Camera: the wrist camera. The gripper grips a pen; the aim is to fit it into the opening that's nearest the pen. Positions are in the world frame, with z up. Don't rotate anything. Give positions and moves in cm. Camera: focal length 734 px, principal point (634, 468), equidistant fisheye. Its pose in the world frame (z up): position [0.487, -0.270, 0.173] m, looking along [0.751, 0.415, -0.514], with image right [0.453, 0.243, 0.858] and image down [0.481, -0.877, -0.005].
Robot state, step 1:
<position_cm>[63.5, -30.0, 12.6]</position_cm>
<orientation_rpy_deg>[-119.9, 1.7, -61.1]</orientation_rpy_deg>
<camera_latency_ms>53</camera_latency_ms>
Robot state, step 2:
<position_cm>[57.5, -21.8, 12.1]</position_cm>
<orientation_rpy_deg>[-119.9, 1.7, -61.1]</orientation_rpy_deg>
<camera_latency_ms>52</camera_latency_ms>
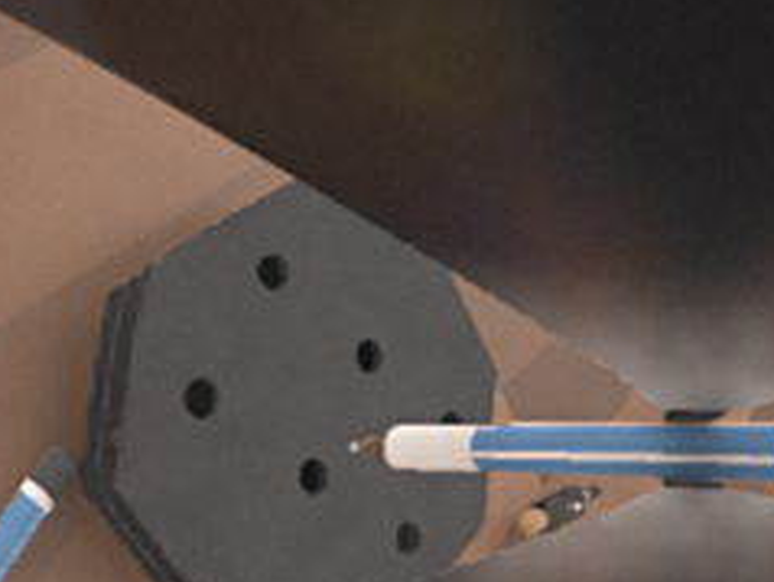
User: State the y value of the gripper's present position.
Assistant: -21.8 cm
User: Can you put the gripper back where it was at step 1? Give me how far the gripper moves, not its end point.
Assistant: [6.0, -8.2, 0.5]
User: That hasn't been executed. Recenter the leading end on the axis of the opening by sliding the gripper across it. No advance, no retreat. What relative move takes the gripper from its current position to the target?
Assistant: [0.4, -0.5, 0.0]
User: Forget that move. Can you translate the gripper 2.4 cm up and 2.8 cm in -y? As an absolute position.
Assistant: [57.5, -24.6, 14.5]
